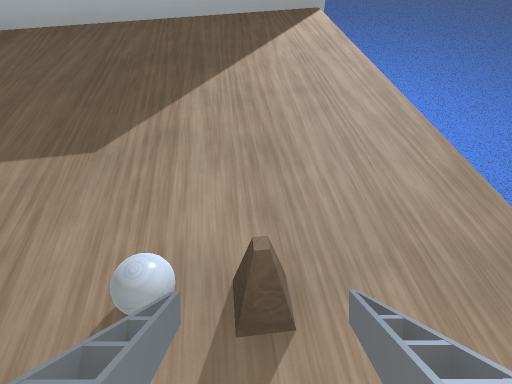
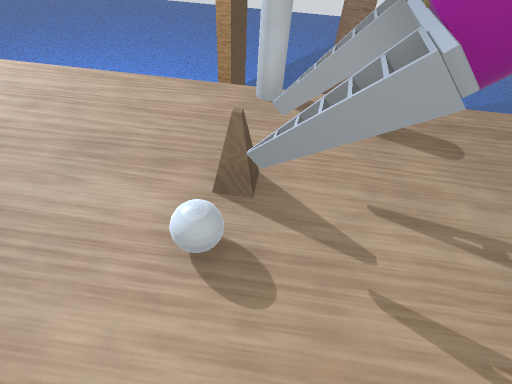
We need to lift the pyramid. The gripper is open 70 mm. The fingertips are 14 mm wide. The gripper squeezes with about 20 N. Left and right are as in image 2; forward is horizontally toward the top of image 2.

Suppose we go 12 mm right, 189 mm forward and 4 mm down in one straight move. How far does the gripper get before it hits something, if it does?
About 127 mm
